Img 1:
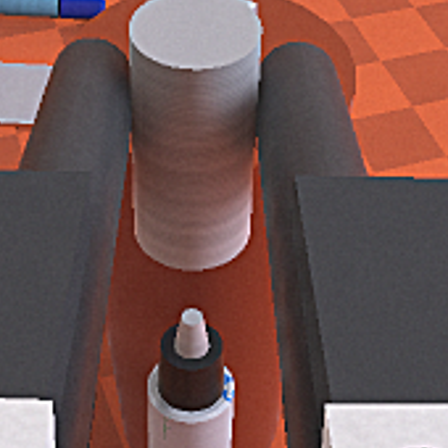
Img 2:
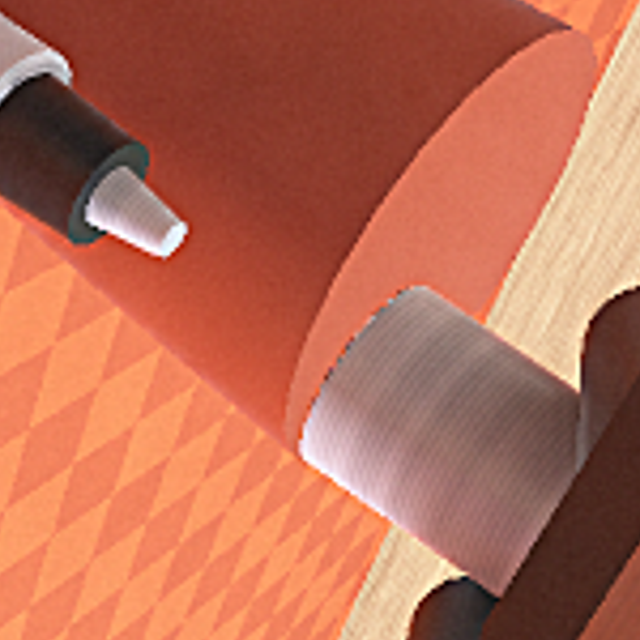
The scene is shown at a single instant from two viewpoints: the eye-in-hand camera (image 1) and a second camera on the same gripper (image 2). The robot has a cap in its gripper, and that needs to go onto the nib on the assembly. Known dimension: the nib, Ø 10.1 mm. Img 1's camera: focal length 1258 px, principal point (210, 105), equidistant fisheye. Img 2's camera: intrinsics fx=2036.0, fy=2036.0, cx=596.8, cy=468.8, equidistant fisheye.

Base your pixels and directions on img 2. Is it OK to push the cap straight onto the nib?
Yes. It's lined up and straight, so guide it straight on.
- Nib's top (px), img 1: (192, 316)
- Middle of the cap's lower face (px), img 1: (192, 228)
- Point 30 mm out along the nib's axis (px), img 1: (195, 160)
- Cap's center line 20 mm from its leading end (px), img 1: (194, 112)
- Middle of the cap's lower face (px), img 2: (363, 371)
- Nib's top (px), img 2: (172, 240)
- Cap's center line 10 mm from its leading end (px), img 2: (476, 450)
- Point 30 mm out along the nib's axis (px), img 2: (500, 470)
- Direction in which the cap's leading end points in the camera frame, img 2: [-0.81, -0.56, 0.15]
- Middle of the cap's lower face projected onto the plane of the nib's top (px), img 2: (173, 237)
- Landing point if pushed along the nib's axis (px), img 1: (190, 316)

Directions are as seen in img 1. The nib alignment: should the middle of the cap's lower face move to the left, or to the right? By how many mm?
0.2 mm right
